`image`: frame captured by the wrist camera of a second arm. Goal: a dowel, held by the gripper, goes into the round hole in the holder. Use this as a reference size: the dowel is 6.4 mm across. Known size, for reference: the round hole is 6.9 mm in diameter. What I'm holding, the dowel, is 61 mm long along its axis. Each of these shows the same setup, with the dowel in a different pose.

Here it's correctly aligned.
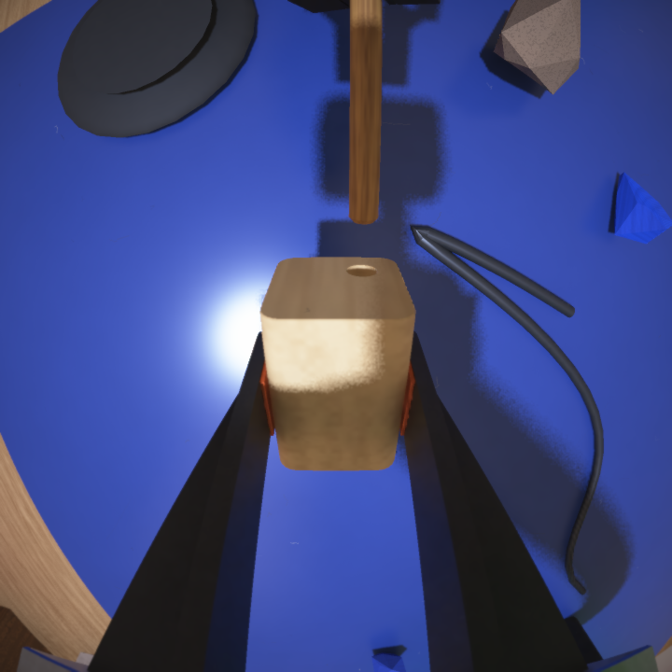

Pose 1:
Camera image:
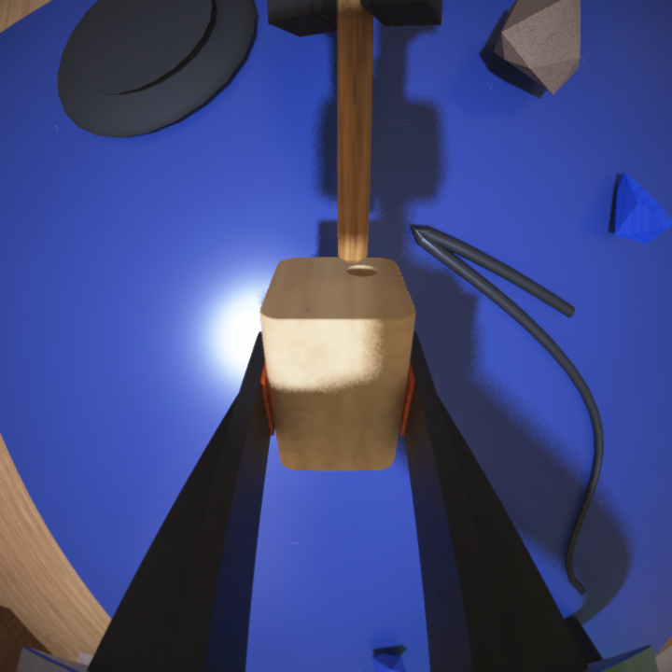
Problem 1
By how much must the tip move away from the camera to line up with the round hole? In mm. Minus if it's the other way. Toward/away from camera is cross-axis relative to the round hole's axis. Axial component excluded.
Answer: 4.0
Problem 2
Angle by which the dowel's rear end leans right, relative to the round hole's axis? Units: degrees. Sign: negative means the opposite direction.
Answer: 0
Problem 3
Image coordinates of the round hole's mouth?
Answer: [361, 270]
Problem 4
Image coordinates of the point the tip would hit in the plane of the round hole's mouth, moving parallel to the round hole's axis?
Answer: [352, 276]
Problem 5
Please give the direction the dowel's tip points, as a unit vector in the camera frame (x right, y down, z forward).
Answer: [0.00, 0.79, 0.61]
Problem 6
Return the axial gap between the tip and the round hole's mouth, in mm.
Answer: 4.2
